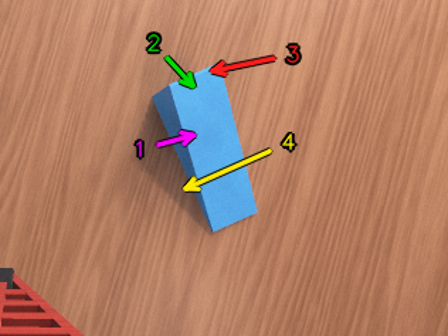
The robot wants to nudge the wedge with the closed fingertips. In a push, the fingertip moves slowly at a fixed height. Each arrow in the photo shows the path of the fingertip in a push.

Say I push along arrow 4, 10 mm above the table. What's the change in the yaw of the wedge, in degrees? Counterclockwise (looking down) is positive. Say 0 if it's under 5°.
-46
